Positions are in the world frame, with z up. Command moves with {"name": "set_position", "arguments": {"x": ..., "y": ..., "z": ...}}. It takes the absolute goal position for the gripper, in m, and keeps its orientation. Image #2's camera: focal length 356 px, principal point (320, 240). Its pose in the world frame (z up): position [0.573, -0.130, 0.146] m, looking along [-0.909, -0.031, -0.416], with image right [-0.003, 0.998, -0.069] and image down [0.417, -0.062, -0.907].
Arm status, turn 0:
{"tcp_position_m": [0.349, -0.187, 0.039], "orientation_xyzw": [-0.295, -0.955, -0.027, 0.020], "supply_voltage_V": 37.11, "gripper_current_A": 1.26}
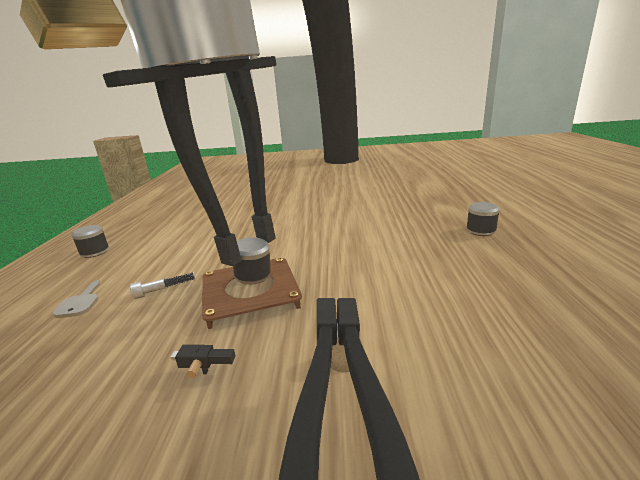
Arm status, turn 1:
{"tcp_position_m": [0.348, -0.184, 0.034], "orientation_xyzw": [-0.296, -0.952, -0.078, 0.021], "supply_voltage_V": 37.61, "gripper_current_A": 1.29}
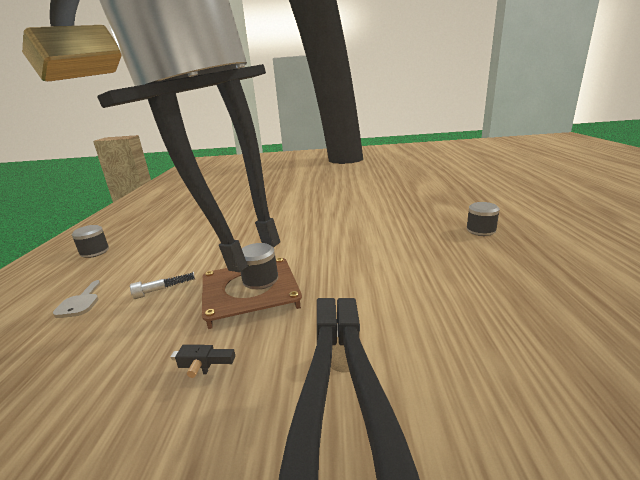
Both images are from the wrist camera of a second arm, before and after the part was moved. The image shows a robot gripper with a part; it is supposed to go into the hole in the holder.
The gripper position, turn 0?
[0.349, -0.187, 0.039]
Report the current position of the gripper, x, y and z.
[0.348, -0.184, 0.034]
